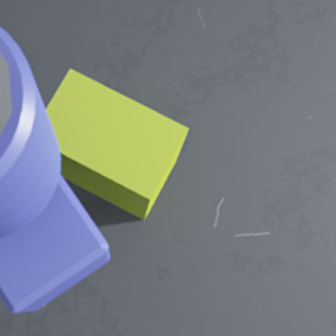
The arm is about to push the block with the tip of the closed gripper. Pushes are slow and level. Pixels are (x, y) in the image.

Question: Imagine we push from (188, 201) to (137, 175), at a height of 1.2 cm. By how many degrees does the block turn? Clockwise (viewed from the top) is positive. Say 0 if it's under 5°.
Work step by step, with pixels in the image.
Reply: In the image, it goes mostly left.
The center of mass is at (110, 150). Projected to the push's height, it's at (110, 160).
The push's line passes through the center of mass.
Pushing left, through the center of mass, slides it with almost no turn.
Answer: 0
